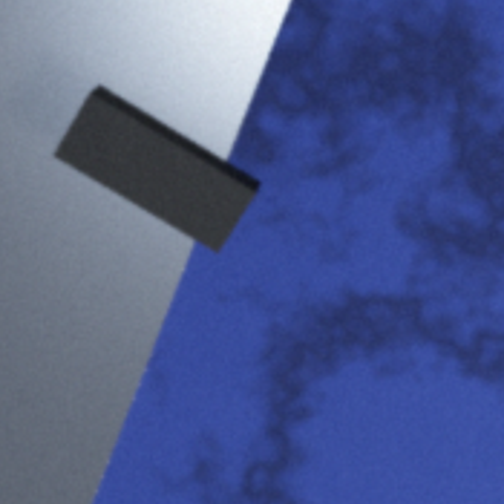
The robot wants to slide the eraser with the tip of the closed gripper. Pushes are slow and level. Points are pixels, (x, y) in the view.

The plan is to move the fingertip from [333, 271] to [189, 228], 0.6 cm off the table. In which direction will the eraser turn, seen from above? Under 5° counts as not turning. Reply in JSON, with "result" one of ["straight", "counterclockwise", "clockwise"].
{"result": "clockwise"}
